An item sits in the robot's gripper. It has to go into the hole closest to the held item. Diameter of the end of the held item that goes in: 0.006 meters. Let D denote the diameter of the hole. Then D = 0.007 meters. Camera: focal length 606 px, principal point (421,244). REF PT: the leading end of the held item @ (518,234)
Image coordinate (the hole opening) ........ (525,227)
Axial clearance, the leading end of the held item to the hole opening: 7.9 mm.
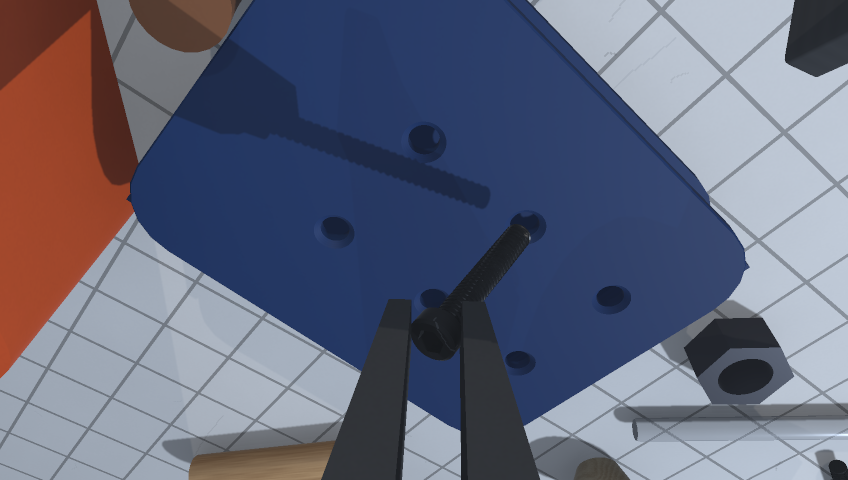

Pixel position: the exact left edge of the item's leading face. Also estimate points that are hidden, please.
(507,234)
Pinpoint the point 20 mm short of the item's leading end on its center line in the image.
(478,283)
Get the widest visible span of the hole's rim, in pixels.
30
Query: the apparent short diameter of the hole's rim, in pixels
24
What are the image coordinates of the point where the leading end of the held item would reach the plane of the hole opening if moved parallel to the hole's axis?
(515,215)
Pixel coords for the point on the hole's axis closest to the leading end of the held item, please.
(528,247)
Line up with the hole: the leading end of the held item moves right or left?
right
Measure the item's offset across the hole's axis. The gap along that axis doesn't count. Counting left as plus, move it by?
-2 mm
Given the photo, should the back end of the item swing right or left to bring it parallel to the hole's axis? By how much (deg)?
28° right
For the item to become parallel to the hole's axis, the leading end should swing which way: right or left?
left
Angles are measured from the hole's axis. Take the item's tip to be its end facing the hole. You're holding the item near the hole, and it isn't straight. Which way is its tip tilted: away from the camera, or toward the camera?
away
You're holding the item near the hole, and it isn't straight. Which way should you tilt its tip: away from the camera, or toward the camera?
toward
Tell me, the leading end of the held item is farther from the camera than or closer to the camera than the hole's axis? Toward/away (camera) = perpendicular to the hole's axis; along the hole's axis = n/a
closer
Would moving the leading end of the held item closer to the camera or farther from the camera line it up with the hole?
farther
